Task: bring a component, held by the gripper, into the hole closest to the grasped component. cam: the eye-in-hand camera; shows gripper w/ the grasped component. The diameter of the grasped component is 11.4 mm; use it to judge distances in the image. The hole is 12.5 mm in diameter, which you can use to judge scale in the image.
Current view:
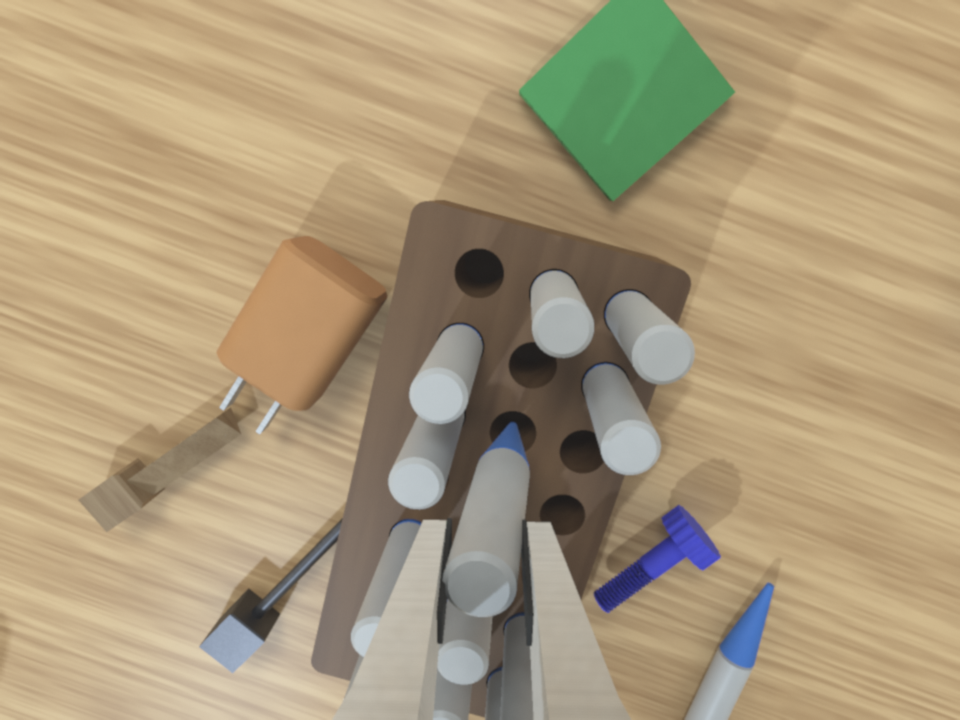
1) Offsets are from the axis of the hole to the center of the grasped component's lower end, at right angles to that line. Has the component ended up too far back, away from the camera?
No
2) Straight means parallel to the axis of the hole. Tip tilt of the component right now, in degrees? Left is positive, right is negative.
-3°
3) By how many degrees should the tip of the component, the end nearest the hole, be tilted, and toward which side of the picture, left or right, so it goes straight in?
3° to the left
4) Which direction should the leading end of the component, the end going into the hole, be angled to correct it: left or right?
left
